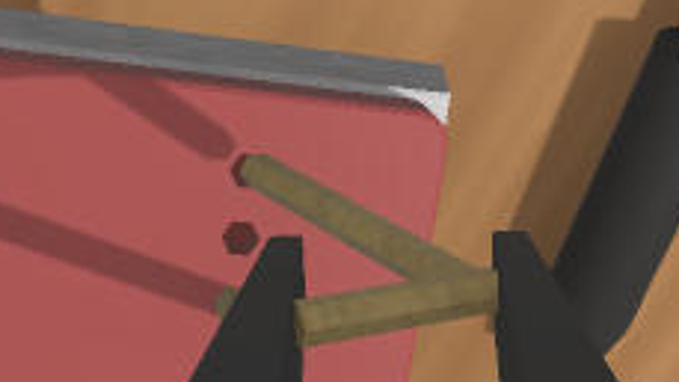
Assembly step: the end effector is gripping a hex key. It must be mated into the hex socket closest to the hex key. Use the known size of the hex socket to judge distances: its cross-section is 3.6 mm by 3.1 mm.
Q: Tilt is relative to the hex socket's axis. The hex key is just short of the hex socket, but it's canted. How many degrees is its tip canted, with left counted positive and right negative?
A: +17°
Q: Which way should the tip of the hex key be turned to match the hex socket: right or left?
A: Right
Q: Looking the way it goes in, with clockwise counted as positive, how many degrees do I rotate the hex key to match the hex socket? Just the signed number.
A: +10
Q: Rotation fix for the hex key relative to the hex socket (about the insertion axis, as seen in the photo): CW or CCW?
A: CW
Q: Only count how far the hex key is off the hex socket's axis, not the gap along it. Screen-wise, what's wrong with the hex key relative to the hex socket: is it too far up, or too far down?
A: It's too far up on the screen.
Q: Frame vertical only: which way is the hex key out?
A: Toward the top
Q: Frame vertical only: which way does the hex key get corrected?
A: Toward the bottom
